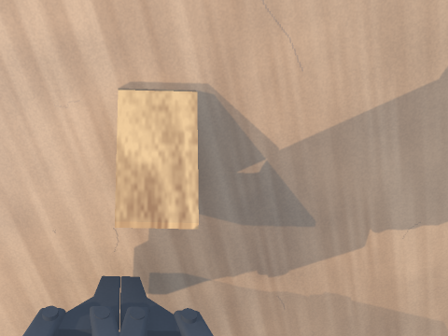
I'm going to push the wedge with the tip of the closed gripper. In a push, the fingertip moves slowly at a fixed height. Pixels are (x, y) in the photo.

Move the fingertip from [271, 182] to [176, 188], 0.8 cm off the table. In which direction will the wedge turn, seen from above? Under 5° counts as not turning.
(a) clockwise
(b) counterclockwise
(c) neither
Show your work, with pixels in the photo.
In the photo, it goes mostly left.
The center of mass is at [155, 166].
The push's line passes below the center of mass.
Pushing left, below the center of mass, turns it clockwise.
Answer: a
